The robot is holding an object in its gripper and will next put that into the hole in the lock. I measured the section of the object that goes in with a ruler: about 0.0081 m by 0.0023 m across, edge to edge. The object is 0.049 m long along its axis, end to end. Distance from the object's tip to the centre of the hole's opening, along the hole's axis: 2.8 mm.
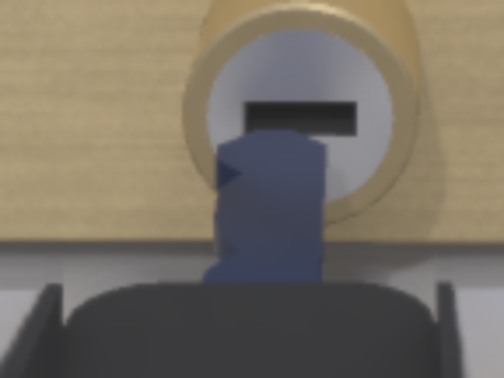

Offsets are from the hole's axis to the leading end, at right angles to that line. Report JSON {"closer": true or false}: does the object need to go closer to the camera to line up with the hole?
{"closer": true}
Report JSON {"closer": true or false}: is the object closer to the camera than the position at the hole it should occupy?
{"closer": false}
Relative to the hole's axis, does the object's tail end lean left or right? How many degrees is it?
right, 1 degree
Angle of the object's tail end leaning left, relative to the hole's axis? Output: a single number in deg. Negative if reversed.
-1
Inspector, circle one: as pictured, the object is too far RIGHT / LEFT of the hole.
Left
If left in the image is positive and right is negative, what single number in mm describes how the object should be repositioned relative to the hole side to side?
-1.6 mm
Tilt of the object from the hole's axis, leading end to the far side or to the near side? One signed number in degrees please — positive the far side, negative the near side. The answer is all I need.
1
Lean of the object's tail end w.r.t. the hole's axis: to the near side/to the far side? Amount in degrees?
near side, 1 degree
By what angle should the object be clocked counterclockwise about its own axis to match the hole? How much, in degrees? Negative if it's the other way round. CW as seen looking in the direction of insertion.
0
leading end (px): (274, 144)
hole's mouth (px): (300, 118)
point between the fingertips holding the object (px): (249, 349)
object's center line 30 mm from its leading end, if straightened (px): (242, 334)
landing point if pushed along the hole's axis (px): (276, 129)
